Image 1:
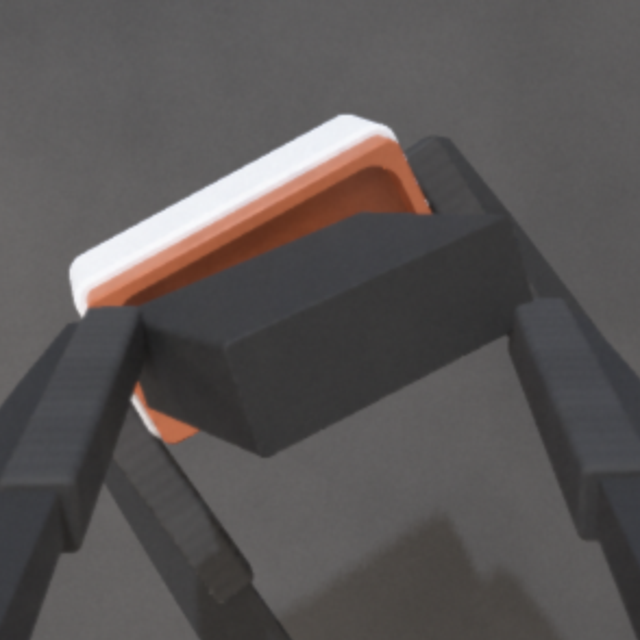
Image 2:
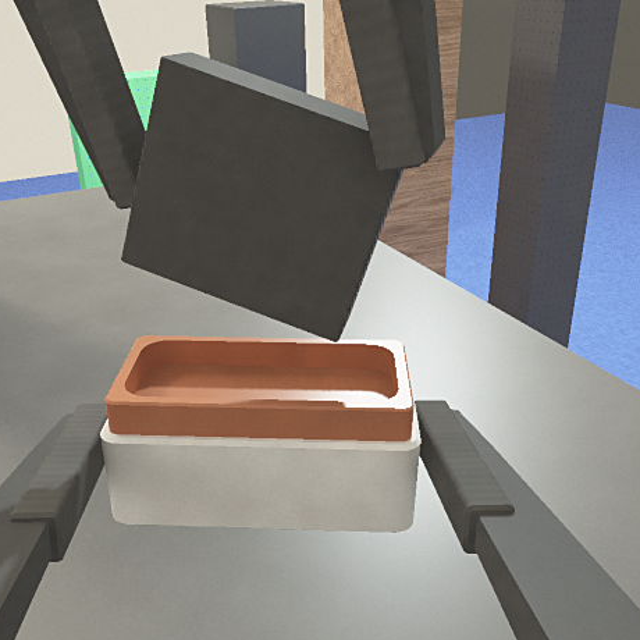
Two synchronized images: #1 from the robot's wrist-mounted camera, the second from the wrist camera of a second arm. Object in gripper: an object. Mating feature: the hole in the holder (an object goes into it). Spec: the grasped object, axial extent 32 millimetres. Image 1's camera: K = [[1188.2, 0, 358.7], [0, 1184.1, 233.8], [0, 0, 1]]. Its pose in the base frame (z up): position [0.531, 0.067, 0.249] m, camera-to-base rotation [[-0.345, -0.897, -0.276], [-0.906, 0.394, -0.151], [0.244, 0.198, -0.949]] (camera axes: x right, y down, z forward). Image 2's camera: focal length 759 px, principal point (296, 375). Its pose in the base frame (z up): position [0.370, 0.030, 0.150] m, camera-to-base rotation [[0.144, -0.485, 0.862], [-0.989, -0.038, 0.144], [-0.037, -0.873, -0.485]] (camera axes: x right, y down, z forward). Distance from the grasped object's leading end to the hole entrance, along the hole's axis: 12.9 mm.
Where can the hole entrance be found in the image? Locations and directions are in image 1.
(282, 291)
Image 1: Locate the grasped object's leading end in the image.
(261, 305)
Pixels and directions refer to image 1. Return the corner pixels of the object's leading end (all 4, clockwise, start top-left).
(114, 315), (364, 210), (391, 296), (148, 411)
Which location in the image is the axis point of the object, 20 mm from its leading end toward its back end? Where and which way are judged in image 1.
(338, 319)
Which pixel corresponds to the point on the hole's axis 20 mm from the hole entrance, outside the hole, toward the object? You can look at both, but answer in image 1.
(315, 327)
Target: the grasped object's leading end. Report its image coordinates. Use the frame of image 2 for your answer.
(238, 289)
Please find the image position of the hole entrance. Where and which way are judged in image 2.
(264, 368)
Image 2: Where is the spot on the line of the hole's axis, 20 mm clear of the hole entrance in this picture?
(260, 257)
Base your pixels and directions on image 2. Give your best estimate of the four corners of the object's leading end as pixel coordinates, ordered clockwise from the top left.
(119, 261), (150, 239), (350, 315), (337, 343)
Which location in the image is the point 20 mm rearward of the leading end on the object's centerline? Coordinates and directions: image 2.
(271, 174)
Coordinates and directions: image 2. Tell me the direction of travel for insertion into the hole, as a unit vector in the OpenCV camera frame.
[0.00, 0.87, 0.49]
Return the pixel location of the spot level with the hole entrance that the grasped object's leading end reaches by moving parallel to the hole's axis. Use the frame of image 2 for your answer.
(241, 357)
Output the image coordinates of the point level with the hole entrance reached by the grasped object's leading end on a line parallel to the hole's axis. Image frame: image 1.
(243, 283)
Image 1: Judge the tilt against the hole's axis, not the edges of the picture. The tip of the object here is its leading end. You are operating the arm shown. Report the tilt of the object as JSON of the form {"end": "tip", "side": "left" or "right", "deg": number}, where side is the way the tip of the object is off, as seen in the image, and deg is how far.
{"end": "tip", "side": "left", "deg": 15}
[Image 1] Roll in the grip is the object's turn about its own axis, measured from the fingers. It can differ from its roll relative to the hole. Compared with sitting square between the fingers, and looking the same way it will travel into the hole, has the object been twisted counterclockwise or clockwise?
counterclockwise
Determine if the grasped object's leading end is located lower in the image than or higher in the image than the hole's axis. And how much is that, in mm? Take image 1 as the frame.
1.5 mm higher
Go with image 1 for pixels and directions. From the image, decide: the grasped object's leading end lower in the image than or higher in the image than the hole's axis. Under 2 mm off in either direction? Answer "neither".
neither
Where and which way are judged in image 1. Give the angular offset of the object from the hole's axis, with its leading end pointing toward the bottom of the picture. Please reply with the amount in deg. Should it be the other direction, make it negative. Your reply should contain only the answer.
8
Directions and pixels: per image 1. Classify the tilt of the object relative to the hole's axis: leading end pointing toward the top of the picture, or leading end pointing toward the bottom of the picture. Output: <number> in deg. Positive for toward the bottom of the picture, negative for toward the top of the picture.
8
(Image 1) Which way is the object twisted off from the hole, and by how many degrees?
Clockwise, 10°
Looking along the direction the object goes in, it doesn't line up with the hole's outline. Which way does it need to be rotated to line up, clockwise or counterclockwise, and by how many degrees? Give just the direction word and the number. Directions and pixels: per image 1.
counterclockwise 10
